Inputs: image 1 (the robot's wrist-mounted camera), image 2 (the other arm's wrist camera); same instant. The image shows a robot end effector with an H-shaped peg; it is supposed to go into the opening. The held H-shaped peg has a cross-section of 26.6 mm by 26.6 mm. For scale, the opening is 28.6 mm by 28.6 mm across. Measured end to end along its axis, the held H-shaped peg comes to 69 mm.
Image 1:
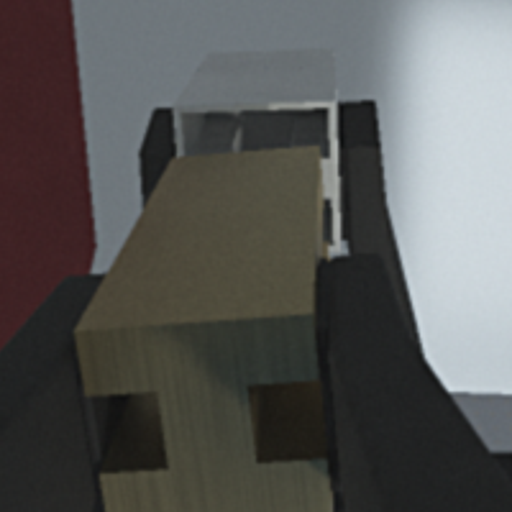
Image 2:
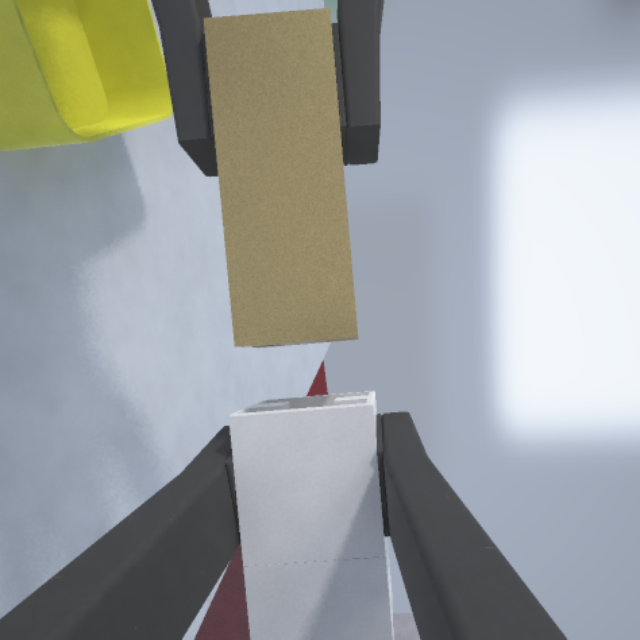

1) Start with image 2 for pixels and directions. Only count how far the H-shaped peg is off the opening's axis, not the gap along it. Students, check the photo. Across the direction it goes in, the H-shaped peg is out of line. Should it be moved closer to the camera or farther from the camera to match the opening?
Farther
